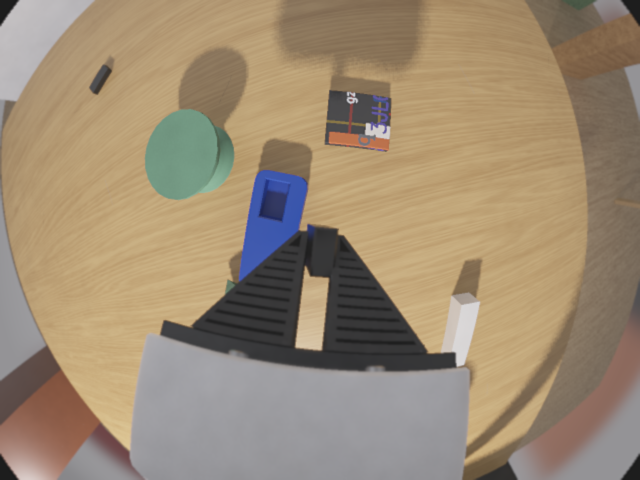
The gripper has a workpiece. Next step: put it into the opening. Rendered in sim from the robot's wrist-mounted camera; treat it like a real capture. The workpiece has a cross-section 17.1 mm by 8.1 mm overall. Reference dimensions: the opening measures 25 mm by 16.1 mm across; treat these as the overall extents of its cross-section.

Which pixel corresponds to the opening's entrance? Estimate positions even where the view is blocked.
[273, 200]
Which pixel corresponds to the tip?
[314, 242]
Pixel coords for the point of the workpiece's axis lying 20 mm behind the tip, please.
[320, 248]
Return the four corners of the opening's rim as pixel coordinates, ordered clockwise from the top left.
[265, 178], [289, 183], [281, 221], [258, 216]
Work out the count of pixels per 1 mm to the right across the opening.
1.5
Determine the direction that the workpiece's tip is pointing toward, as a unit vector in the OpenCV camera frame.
[-0.13, -0.10, 0.99]
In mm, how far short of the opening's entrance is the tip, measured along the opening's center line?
Hard to tell from nearly end-on: roughly 43 to 60 mm. A side view would settle it.
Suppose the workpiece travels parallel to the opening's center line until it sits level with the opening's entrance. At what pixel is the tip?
[317, 226]
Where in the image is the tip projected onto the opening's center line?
[252, 205]
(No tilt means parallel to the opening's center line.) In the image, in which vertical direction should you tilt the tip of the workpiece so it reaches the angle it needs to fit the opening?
Up
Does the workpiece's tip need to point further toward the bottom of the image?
No
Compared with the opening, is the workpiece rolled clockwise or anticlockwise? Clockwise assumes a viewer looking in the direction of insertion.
anticlockwise
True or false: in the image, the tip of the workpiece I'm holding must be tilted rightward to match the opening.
True
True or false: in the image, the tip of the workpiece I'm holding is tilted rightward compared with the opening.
False
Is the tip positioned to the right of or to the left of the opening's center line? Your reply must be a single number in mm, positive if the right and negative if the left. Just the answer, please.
28.6
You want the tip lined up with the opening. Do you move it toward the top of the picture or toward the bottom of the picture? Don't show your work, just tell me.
up
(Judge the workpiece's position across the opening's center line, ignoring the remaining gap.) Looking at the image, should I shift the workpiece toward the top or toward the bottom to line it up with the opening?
Shift it toward the top of the image.
